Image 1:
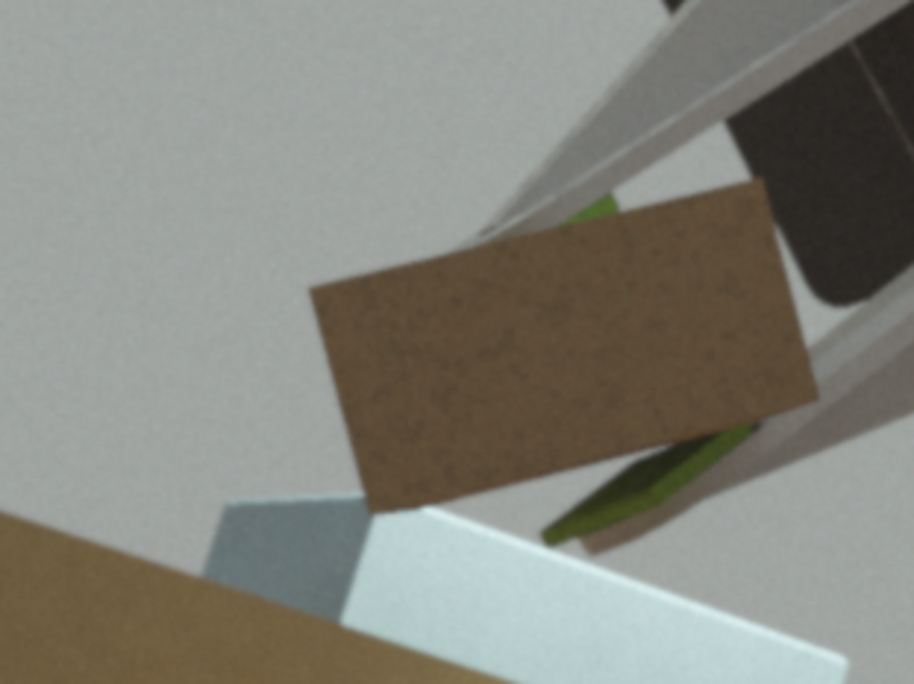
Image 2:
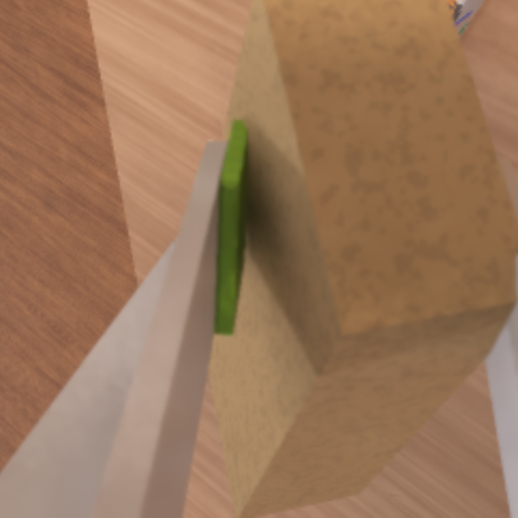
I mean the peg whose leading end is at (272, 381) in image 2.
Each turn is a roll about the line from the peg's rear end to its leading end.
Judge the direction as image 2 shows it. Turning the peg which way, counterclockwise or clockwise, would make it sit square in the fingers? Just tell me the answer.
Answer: clockwise
